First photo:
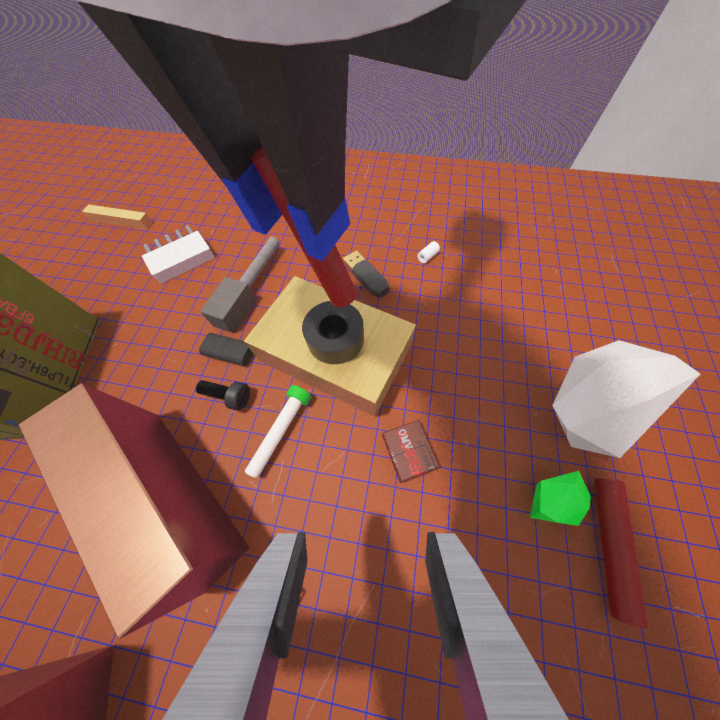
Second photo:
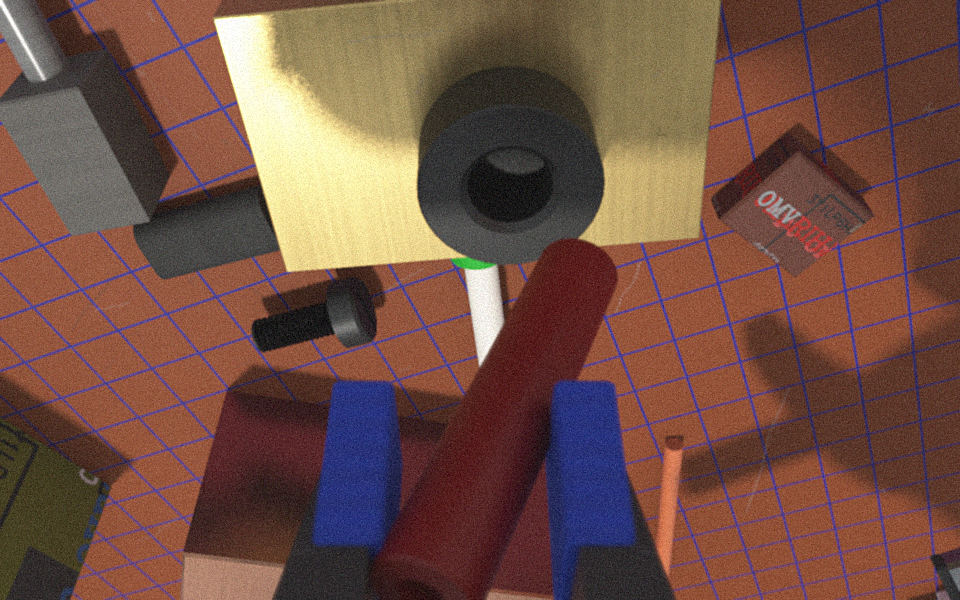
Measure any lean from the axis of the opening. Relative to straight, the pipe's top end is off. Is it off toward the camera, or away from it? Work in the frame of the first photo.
away
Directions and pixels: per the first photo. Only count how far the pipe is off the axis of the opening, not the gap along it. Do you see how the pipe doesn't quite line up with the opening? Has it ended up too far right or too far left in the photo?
It's ended up too far right.
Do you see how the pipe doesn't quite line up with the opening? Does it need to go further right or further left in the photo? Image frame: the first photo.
It needs to go further left.
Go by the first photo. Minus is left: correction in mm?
-7.2 mm
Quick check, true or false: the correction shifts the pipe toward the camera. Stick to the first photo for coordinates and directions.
False
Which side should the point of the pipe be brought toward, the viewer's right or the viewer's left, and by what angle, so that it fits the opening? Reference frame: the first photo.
The viewer's left, 15°
